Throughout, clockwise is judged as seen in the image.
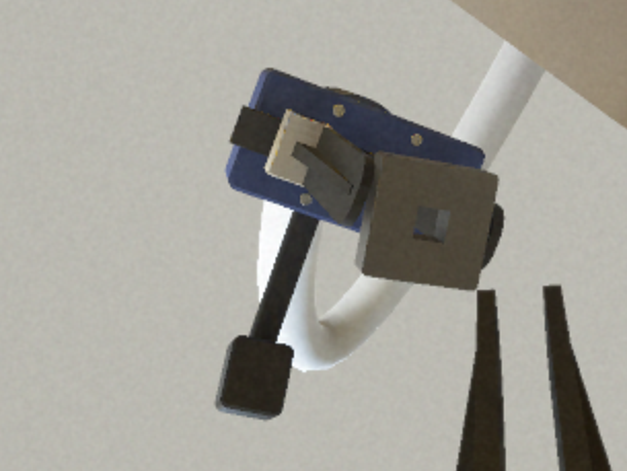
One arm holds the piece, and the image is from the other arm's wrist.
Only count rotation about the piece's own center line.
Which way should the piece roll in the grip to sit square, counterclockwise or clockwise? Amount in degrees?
clockwise, 10.0°

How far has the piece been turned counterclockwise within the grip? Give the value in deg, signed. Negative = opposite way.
10.0
